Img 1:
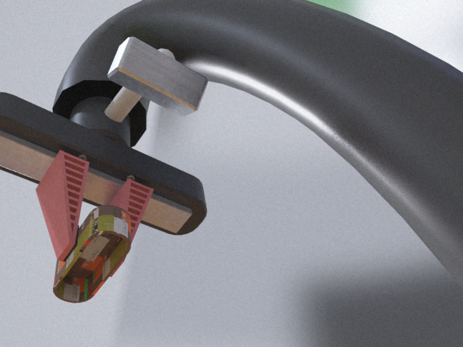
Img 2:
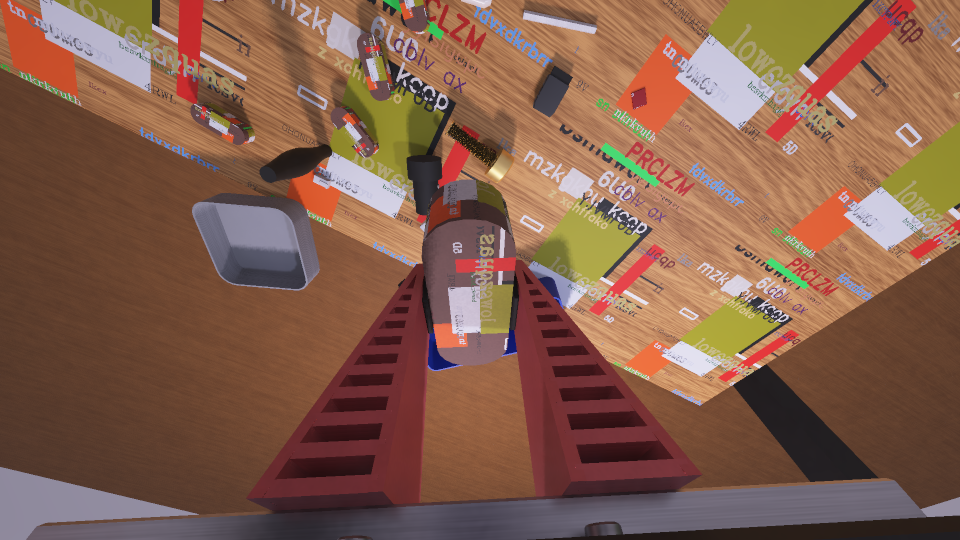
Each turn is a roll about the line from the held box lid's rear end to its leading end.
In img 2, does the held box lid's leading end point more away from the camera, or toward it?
Away

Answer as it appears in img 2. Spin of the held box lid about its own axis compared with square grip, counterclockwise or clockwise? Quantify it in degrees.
0°
